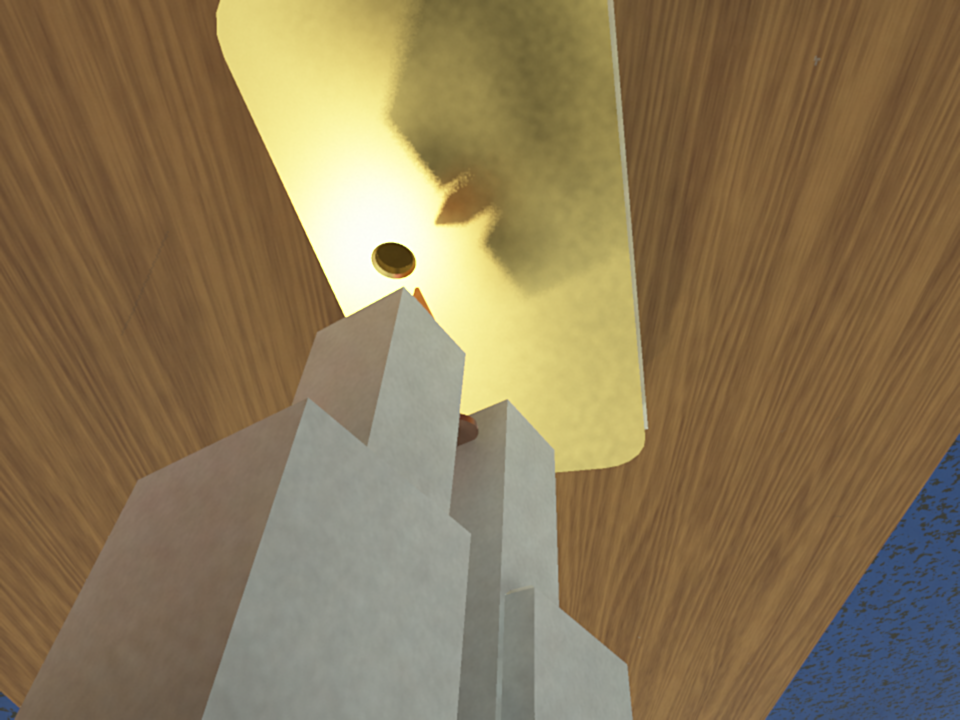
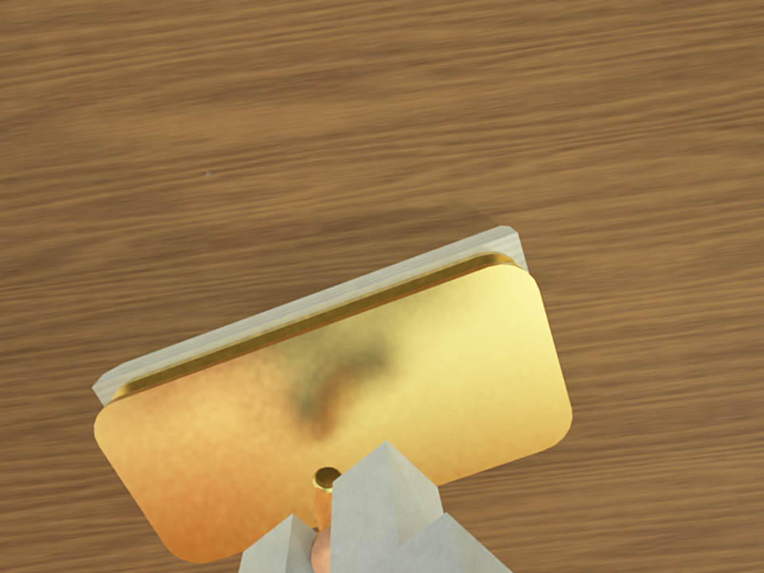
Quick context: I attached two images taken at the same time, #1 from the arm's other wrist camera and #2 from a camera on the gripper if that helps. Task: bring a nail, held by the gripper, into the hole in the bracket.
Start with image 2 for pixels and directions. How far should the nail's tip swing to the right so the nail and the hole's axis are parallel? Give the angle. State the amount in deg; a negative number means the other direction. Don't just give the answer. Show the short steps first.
Tip at [316, 488]
10 mm back along its center line: [326, 509]
If it were straight, that would be at [314, 521]
The difference has a component of 11.0 px to the right
At about 4.68 px/mm, that's 11.0 / 4.68 = 2.4 mm
Its back end leans asin(2.4 / 10) = 14° that way, so its tip points to the left
Final answer: 14

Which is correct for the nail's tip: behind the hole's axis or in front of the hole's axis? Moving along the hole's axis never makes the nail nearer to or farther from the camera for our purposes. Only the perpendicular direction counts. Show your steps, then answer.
Image 2: tip at [316, 488], hole at [327, 479]
Image 1: tip at [416, 288], hole at [393, 260]
Let g be the gap along the axis, d the offset away from image 2's camera, and s the offset to the right in image 2
s ≈ -2.5 mm
In image 2 it looks 2.1 mm out along the axis: 0.63 g + 0.77 d + 0.01 s = 2.1
In image 1 it looks 4.6 mm across the axis (right is positive): -1.0 d + 0.08 s = 4.6
Solving: g = 9.2 mm, d = -4.8 mm
Final answer: In front

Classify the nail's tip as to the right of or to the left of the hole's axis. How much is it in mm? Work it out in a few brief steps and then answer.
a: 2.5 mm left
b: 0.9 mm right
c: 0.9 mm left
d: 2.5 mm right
Tip at [316, 488], hole at [327, 479]
Gap along the axis ≈ 9.2 mm
Pushed straight in, it lands at [318, 463]
Its miss has a component of 10.1 px to the left
Scale that way ≈ 4.01 px/mm
Offset = 10.1 / 4.01 = 2.5 mm
Final answer: a

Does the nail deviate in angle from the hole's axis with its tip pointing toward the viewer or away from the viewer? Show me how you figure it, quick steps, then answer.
Tip at [316, 488]
10 mm back along its center line: [326, 509]
If it were straight, that would be at [314, 521]
The difference has a component of 9.4 px toward the viewer
At about 3.73 px/mm, that's 9.4 / 3.73 = 2.5 mm
Its back end leans asin(2.5 / 10) = 14° that way, so its tip points away from the viewer
Final answer: Away
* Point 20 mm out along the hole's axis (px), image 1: [373, 338]
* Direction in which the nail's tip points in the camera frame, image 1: [-0.14, -0.86, 0.49]
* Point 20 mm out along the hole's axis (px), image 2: [324, 541]
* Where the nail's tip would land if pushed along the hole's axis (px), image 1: [423, 255]
